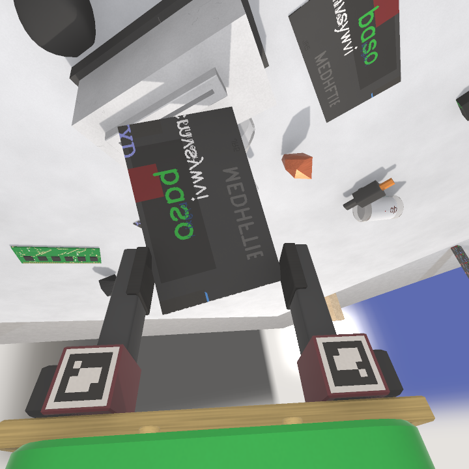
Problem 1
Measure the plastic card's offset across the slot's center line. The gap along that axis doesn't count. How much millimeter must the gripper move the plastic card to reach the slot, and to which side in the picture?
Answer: 6 mm to the left

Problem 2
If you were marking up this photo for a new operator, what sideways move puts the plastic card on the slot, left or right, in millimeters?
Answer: Left, 6 mm

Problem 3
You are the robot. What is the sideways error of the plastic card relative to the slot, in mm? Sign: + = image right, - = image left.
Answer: +6 mm

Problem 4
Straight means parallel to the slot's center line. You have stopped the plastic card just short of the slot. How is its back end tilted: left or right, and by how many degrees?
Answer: Right, 10°

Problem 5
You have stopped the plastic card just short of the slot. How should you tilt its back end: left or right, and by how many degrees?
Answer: Left, 10°

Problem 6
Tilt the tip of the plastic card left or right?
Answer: Right

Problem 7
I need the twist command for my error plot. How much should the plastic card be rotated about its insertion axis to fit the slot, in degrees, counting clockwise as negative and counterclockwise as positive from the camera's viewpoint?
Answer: 28°

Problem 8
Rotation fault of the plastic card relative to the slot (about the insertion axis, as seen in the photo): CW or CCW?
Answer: CW

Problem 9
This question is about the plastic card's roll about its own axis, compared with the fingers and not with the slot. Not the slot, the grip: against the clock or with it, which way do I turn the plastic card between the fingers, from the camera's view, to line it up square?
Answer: against

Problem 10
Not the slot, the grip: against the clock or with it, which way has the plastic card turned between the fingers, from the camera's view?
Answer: with

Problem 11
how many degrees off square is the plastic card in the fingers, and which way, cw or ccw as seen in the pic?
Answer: 4° cw

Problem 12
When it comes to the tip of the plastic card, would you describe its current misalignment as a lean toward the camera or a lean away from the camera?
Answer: Toward

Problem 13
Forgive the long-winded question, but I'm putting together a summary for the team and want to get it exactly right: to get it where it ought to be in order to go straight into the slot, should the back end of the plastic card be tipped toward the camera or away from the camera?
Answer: Toward

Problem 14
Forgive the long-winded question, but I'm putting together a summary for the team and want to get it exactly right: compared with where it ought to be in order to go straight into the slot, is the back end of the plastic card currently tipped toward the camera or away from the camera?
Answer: Away

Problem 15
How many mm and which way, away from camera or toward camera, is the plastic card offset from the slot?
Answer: 5 mm toward the camera.

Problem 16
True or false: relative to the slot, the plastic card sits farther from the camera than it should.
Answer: False

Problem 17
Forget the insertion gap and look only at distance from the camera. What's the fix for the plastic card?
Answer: Move it away from the camera.
